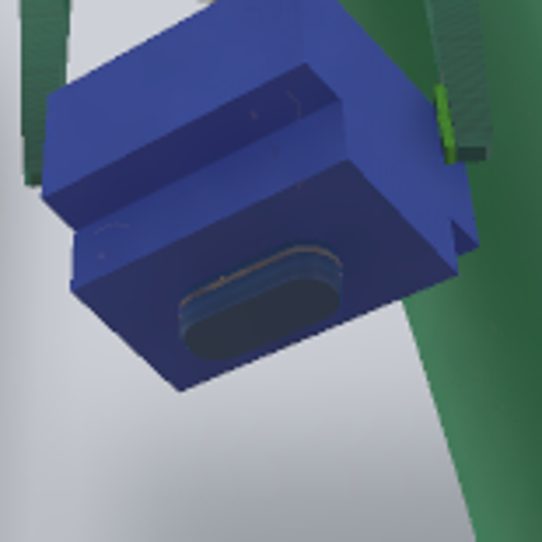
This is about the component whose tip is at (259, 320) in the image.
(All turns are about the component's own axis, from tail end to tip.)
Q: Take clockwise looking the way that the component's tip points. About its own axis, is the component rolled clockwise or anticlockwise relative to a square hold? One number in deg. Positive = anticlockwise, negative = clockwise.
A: -31
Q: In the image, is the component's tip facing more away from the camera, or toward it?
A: toward
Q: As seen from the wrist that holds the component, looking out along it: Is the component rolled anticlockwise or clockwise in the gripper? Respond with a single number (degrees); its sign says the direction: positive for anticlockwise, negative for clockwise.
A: -31
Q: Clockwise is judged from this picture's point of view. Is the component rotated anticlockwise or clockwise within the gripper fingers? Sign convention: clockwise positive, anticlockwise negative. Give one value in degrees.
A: -31
